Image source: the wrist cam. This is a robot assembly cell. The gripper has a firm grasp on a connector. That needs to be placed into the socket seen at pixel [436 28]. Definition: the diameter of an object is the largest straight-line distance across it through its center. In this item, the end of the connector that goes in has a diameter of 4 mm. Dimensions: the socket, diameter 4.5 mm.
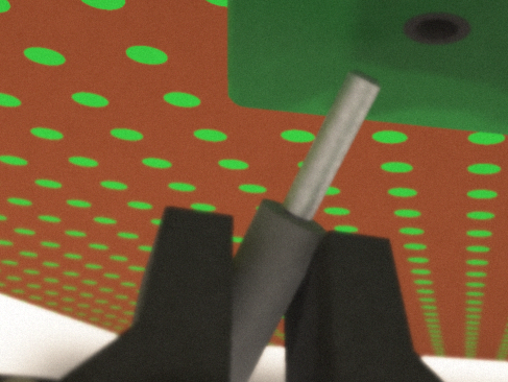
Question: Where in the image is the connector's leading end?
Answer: [367, 74]

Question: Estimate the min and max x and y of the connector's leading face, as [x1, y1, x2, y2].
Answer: [356, 69, 378, 80]

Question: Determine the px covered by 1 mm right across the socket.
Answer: 9.6

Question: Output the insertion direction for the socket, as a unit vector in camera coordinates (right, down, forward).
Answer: [0.09, -0.99, 0.12]

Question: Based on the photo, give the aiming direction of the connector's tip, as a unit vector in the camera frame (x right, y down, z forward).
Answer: [0.44, -0.84, -0.32]

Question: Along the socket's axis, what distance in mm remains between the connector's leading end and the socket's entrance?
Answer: 3.0 mm

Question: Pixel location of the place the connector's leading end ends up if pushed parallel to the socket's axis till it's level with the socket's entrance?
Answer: [369, 49]

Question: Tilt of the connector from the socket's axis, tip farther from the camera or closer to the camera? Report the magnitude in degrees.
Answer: Closer, 24 degrees

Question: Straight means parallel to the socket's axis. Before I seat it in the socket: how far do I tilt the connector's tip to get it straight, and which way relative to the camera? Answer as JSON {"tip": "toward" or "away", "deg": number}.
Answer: {"tip": "away", "deg": 24}

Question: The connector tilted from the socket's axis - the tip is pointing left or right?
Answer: Right

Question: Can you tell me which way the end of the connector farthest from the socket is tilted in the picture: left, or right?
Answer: Left

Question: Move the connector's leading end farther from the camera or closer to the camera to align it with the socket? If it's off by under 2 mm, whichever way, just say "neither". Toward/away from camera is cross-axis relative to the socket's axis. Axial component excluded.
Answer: Closer

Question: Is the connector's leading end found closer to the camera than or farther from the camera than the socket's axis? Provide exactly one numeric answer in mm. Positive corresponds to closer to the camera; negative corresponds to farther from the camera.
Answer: -5.2
